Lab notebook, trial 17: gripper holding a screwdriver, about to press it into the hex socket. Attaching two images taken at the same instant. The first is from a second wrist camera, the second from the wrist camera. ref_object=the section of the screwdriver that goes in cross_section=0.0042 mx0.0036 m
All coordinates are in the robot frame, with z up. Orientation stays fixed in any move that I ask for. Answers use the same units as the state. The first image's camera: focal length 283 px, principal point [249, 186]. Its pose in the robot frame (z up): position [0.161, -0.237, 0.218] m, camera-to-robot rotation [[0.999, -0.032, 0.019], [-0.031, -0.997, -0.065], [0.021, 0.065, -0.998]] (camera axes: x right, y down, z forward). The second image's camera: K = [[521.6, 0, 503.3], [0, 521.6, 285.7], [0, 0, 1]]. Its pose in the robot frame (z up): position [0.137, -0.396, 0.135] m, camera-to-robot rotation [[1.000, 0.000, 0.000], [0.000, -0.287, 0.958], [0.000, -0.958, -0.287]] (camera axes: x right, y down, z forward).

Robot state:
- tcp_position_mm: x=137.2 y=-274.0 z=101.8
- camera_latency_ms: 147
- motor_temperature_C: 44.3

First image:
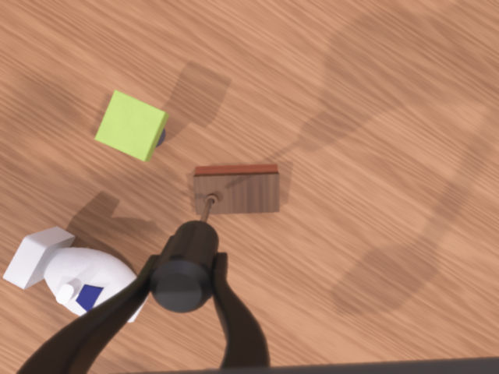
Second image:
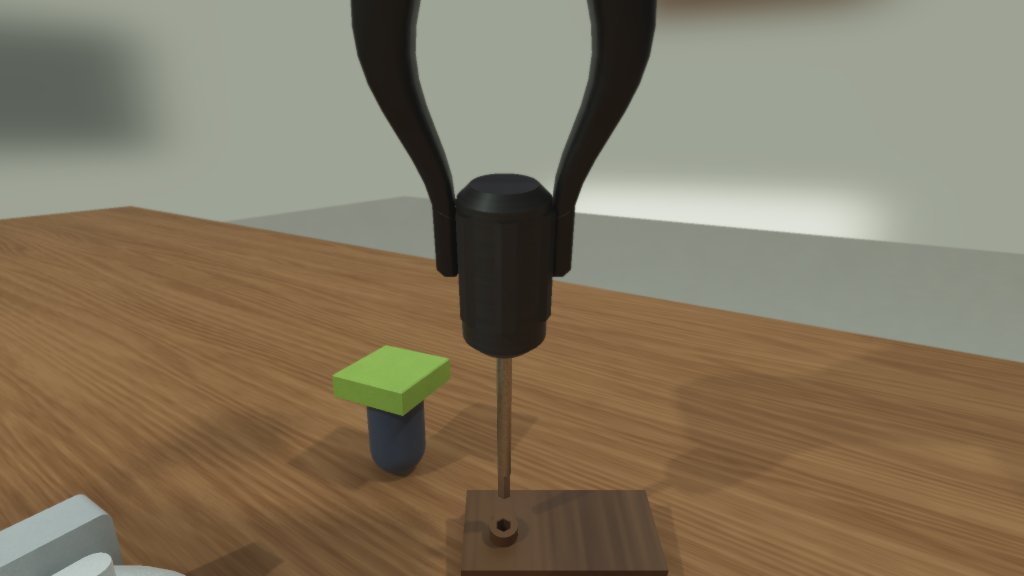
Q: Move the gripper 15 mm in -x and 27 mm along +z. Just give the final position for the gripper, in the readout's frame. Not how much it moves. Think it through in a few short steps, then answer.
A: Now at x=137.2 y=-274.0 z=101.8
Move by x=-15.0 y=0.0 z=27.0
x: 137.2 - 15.0 = 122.2
y: -274.0 + 0.0 = -274.0
z: 101.8 + 27.0 = 128.8
Answer: x=122.2 y=-274.0 z=128.8
